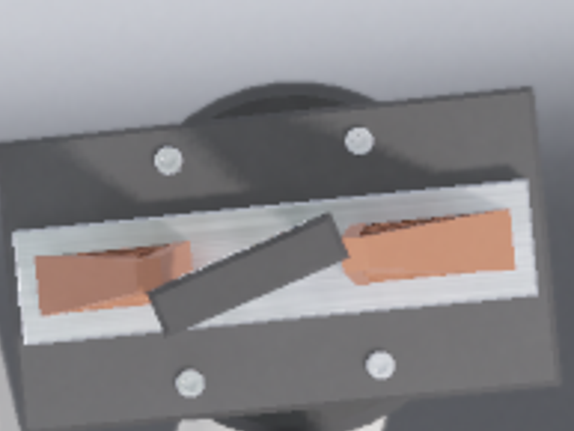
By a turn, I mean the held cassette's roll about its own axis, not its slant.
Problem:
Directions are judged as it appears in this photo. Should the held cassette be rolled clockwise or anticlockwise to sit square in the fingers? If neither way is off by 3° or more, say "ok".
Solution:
clockwise
